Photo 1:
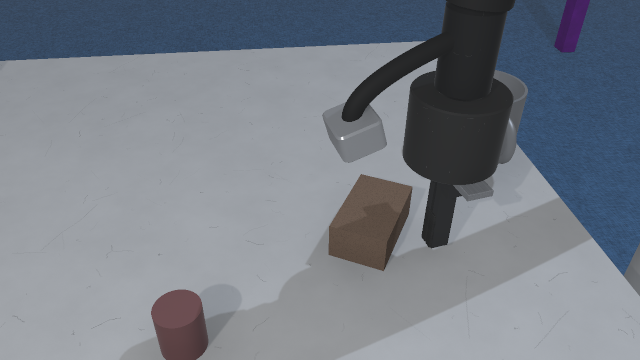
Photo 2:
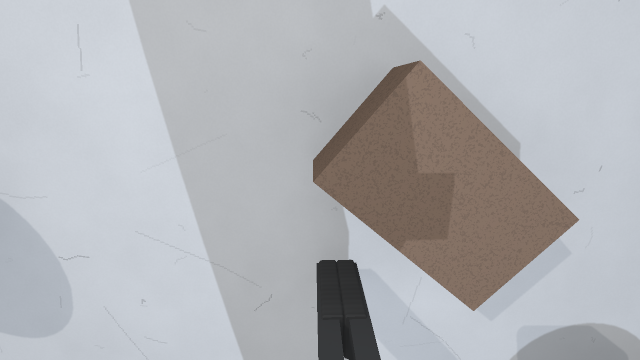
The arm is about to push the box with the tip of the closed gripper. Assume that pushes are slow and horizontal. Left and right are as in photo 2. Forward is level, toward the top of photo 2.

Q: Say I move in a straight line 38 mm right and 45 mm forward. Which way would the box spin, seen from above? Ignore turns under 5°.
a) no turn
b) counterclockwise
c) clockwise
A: a
